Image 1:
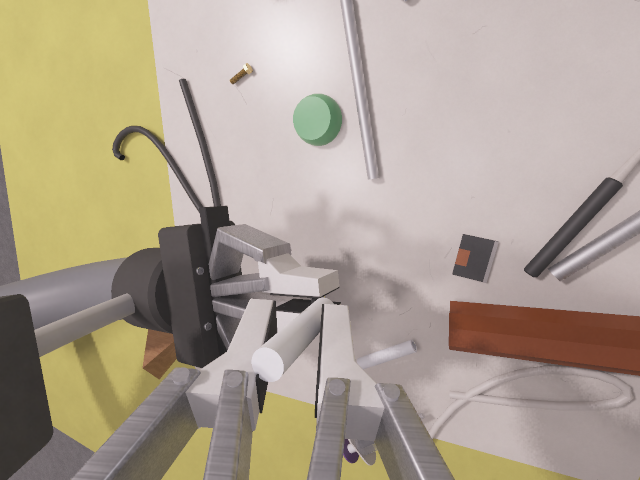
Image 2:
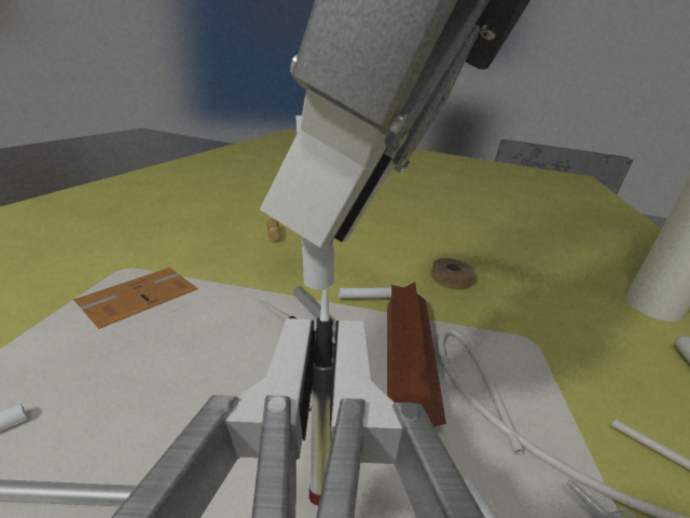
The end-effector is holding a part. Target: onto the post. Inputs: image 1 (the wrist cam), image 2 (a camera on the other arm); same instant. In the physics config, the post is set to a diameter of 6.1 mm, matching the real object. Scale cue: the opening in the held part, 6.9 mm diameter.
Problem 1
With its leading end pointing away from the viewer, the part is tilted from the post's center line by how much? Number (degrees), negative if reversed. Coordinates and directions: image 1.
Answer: -2
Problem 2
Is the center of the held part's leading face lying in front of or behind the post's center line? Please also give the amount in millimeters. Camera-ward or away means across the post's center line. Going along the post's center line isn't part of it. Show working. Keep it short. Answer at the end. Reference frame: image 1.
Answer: Image 1: leading end at (324,308), post at (315,314)
Image 2: leading end at (319,282), post at (325,289)
Let g be the gap along the axis, d the offset away from image 1's camera, and s the offset to the right in image 1
s ≈ 3.6 mm
In image 1 it looks -2.7 mm out along the axis: 0.32 g + 0.95 d - 0.04 s = -2.7
In image 2 it looks 2.4 mm out along the axis: 0.98 g - 0.05 d + 0.19 s = 2.4
Solving: g = 1.6 mm, d = -3.2 mm
Final answer: In front, 3.2 mm
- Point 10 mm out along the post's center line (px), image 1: (314,321)
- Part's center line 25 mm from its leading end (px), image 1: (303,329)
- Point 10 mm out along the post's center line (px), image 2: (326,259)
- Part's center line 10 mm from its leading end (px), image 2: (318,255)
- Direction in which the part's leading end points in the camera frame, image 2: [0.00, 0.92, 0.40]
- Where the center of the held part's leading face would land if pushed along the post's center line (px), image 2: (319,287)
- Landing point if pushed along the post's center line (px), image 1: (324,307)
